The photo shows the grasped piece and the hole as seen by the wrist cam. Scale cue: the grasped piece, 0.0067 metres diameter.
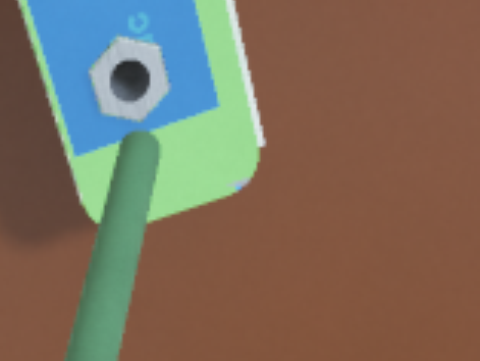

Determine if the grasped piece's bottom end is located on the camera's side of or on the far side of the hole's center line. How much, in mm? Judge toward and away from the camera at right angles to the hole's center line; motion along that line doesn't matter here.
3.3 mm to the far side
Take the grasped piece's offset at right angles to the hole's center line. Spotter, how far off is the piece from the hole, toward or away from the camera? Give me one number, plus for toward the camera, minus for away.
-3.3 mm
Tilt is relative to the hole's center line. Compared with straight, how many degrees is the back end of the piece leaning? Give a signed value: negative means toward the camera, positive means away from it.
+4.9°
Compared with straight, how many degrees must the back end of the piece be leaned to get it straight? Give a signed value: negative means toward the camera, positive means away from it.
-4.9°
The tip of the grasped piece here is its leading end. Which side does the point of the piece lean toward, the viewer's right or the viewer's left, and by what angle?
The viewer's right, 10.4°
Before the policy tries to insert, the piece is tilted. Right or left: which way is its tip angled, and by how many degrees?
Right, 10.4 degrees
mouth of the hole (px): (129, 81)
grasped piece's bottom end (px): (140, 150)
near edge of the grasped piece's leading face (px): (135, 130)
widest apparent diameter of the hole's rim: 44 px
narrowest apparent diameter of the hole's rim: 40 px
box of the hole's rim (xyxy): [109, 59, 150, 102]
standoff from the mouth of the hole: 25.3 mm
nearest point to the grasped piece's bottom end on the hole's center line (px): (138, 128)
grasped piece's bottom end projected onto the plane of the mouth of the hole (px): (131, 101)
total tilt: 11.5°
